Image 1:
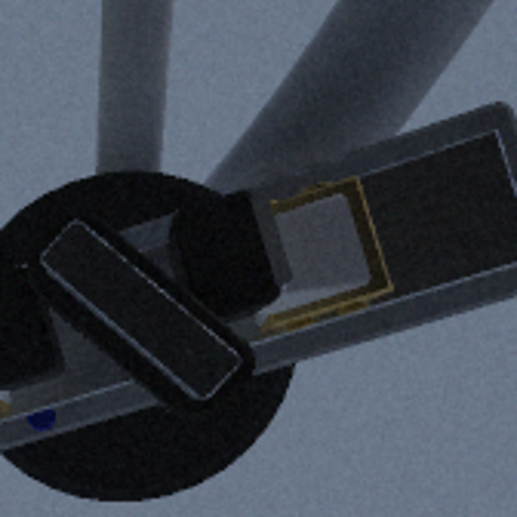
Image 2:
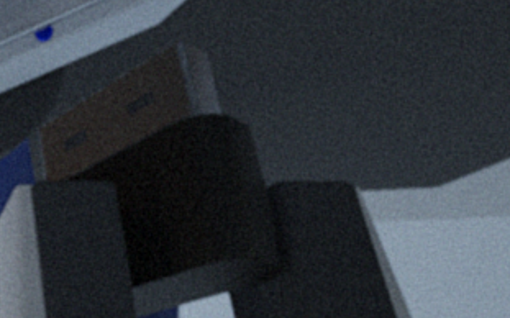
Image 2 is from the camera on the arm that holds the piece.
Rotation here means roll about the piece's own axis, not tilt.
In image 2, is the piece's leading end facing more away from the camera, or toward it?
Away
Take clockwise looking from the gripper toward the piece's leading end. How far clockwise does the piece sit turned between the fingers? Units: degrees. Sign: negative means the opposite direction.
31
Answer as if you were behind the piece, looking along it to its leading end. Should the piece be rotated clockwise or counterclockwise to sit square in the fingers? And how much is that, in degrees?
31° counterclockwise
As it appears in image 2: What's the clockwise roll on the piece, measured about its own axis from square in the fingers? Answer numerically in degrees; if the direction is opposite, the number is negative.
31
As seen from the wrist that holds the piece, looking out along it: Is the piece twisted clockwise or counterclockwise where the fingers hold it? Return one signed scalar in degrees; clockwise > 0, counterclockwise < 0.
31
